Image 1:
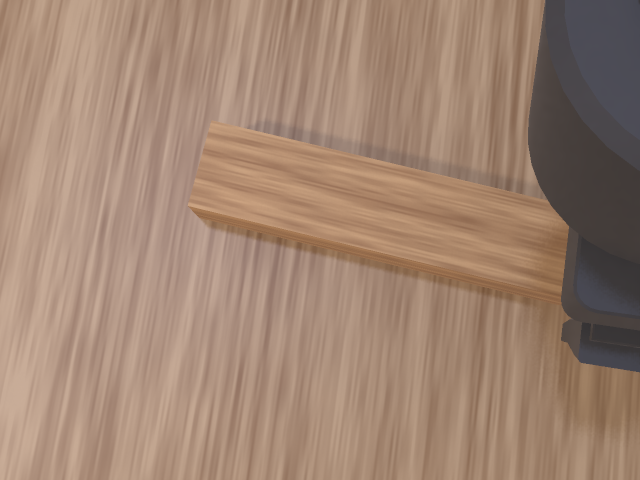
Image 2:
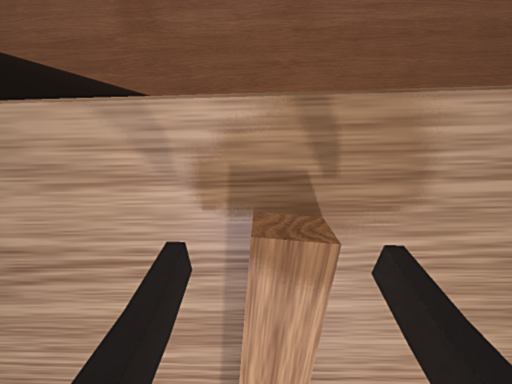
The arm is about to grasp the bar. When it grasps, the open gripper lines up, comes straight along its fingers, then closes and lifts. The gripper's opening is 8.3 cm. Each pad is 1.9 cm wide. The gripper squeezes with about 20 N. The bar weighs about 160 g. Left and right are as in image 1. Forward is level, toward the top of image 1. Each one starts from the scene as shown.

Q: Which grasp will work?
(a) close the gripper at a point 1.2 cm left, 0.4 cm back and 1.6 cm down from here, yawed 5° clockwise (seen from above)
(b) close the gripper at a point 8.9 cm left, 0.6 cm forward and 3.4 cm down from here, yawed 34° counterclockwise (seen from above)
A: (a)
